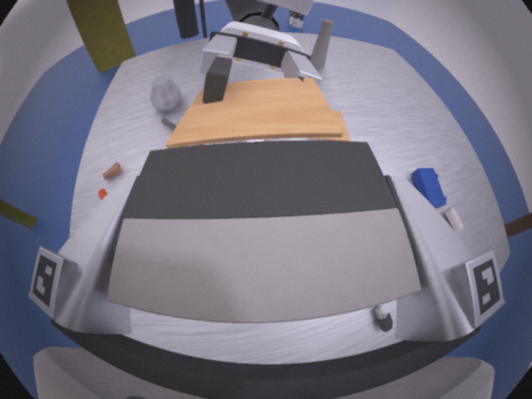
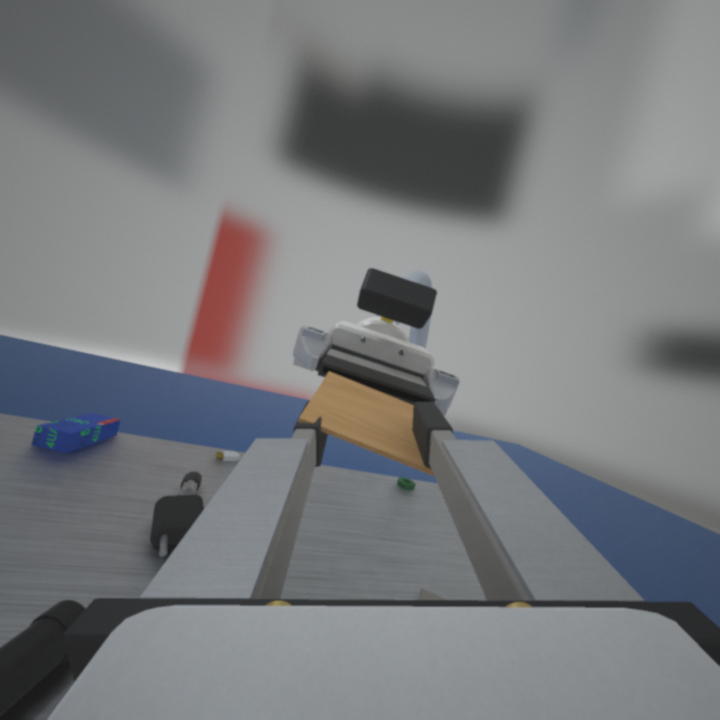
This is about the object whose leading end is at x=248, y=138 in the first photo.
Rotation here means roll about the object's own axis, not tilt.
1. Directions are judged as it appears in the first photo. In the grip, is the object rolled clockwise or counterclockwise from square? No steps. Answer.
Counterclockwise
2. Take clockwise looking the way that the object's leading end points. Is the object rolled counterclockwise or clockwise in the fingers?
Clockwise
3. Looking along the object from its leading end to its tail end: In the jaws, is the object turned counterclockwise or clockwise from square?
Counterclockwise
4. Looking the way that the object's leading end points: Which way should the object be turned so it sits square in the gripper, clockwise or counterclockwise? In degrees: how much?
Counterclockwise, 21°
